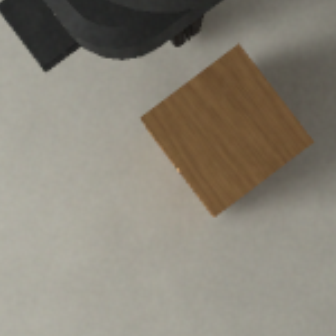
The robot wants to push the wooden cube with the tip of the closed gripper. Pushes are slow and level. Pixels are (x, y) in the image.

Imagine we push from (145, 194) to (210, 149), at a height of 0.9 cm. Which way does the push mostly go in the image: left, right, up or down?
right

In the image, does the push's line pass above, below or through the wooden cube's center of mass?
Through it

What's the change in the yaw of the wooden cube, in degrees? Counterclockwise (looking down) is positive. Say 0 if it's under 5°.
0
